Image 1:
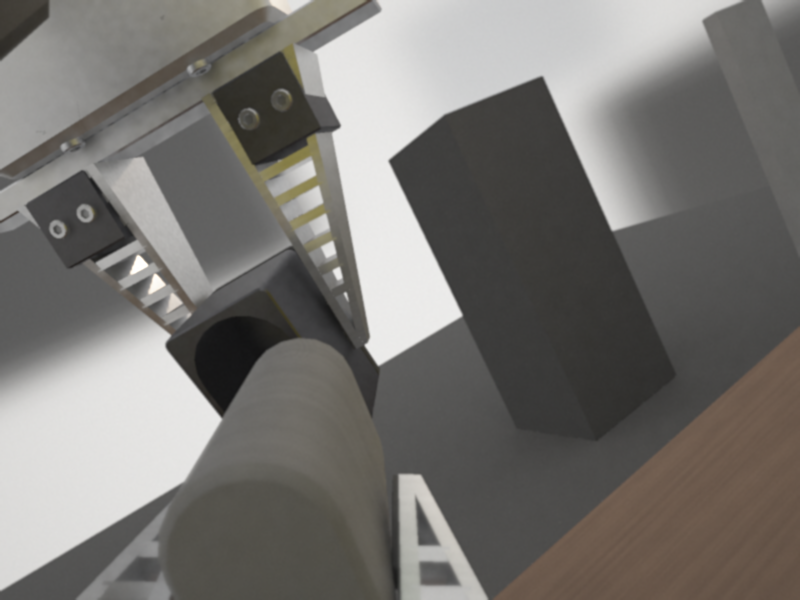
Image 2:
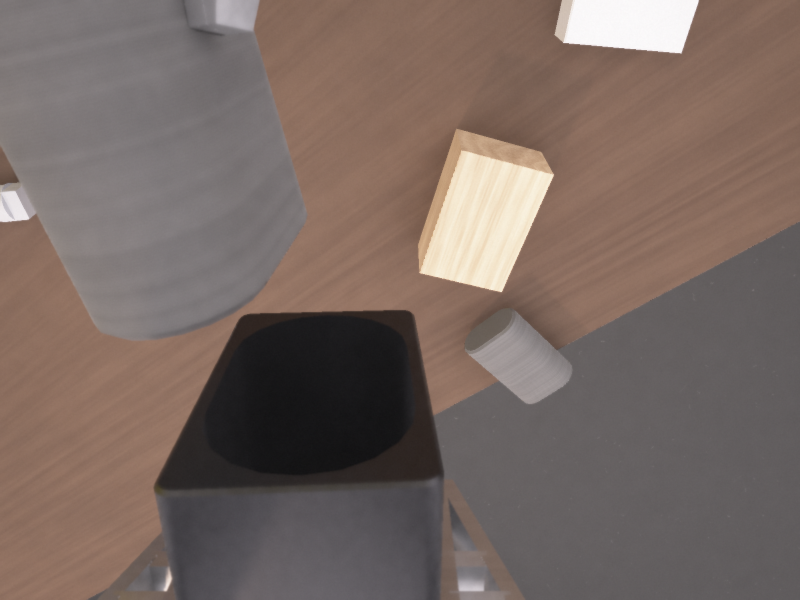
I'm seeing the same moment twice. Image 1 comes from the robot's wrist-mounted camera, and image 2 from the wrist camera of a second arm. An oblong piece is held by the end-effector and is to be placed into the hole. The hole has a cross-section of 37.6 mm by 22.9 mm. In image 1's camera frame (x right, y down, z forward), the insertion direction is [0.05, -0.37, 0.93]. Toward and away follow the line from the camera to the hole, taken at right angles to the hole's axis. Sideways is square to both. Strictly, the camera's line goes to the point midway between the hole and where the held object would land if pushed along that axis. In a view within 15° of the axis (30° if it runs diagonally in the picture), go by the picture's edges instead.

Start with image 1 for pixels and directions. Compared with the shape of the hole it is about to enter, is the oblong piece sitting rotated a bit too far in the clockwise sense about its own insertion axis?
Yes

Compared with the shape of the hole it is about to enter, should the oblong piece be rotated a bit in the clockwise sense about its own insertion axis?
No

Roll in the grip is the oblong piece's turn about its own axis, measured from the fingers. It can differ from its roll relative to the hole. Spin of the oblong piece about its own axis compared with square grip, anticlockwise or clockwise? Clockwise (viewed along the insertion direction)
anticlockwise

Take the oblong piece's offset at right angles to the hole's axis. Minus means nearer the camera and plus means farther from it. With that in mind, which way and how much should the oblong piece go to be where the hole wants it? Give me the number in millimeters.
+6.4 mm

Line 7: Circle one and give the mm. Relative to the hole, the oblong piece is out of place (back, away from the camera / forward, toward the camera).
Forward, toward the camera, 6.4 mm

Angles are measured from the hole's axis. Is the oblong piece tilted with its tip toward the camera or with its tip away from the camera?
It's tilted 13° with its tip away from the camera.

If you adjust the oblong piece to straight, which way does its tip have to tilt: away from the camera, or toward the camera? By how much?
Toward the camera, 13 degrees
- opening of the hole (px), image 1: (268, 392)
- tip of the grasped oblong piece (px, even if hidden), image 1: (317, 421)
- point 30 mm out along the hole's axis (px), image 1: (222, 486)
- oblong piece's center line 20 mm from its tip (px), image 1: (308, 470)
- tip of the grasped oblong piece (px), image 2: (216, 267)
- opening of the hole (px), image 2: (316, 375)
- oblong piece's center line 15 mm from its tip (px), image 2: (169, 145)
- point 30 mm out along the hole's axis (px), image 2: (300, 118)
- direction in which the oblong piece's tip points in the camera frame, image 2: [0.20, 0.86, 0.47]
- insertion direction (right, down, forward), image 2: [0.00, 0.93, 0.37]
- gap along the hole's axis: 12.4 mm
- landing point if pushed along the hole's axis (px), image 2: (228, 358)
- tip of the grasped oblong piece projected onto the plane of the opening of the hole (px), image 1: (328, 387)

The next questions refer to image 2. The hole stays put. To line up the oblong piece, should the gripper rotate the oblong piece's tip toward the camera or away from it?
Rotate the tip 4° toward the camera.

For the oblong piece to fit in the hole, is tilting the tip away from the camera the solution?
No

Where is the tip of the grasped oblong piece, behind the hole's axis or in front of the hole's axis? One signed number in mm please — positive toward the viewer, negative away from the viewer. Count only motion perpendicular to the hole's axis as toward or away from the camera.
-7.4

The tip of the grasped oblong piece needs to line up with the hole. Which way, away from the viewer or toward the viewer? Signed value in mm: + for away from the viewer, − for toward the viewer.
-7.4

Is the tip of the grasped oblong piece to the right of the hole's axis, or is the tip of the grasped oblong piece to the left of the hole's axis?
left
